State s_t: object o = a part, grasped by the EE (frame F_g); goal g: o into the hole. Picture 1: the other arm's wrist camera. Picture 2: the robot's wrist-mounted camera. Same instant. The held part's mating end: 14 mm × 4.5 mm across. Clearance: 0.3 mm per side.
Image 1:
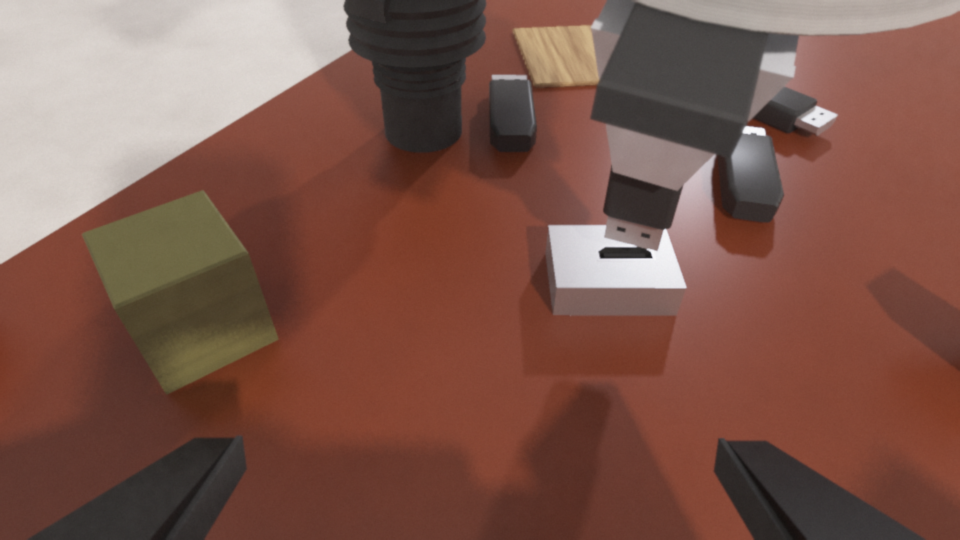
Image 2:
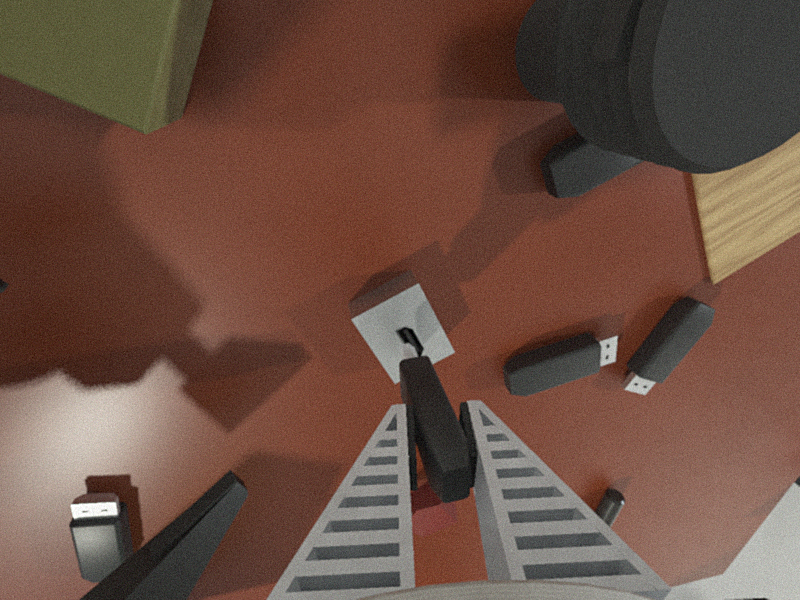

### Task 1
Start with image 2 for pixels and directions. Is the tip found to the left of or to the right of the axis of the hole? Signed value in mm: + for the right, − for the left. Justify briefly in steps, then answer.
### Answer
Tip at (408, 360), hole at (412, 342)
Gap along the axis ≈ 7.7 mm
Pushed straight in, it lands at (402, 346)
Its miss has a component of 10.1 px to the left
Scale that way ≈ 2.86 px/mm
Offset = 10.1 / 2.86 = 3.5 mm
Final answer: -3.5

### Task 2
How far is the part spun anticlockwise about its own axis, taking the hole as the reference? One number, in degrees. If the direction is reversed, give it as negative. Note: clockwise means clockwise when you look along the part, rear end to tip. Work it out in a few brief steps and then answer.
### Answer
Across its tip, its midline runs from (401, 361) to (414, 358)
Matched to the hole, that would run from (402, 363) to (414, 356)
So it's rolled about 22° clockwise
Final answer: -22
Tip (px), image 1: (632, 239)
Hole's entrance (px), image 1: (625, 252)
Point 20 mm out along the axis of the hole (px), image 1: (639, 193)
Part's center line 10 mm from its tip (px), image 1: (639, 209)
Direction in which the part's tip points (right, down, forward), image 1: [-0.01, 0.72, 0.69]
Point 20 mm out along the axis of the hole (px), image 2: (427, 379)
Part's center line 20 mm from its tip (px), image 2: (423, 401)
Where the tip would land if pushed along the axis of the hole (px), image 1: (626, 261)
